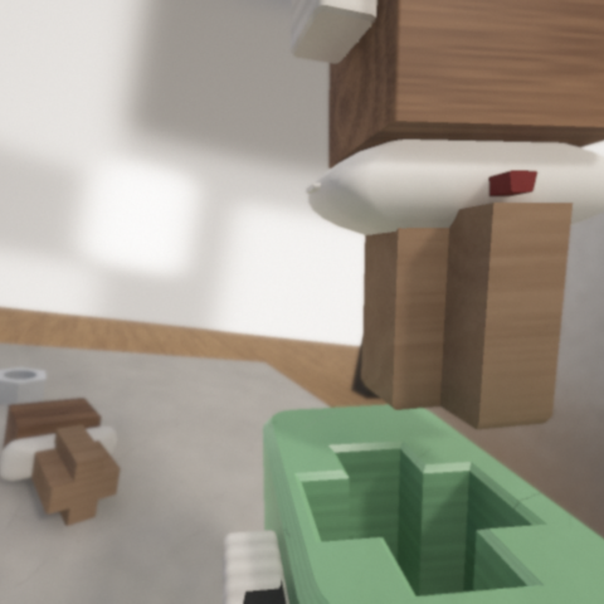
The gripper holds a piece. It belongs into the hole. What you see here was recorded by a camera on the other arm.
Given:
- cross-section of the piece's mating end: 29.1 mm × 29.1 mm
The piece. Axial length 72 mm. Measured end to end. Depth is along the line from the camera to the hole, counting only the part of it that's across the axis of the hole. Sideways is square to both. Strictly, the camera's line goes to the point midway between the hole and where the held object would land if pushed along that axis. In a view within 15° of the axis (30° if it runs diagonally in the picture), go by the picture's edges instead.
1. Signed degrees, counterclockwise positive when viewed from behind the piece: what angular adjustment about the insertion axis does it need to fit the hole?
-3
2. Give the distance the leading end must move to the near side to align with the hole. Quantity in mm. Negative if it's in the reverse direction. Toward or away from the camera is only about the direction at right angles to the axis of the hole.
17
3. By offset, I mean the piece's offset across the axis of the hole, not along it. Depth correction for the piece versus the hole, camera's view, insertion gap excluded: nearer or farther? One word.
nearer
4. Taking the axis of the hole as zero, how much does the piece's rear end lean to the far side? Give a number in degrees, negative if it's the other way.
-1
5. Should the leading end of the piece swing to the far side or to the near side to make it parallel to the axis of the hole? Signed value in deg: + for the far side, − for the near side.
-1
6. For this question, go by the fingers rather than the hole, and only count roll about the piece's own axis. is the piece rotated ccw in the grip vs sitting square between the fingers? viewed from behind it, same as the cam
no
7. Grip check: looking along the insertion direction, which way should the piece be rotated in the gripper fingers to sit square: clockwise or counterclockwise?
Counterclockwise
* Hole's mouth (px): (405, 495)
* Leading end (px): (448, 391)
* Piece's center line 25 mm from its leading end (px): (456, 257)
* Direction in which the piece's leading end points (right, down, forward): [0.02, 0.99, 0.13]
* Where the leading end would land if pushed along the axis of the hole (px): (446, 452)
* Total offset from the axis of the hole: 18 mm
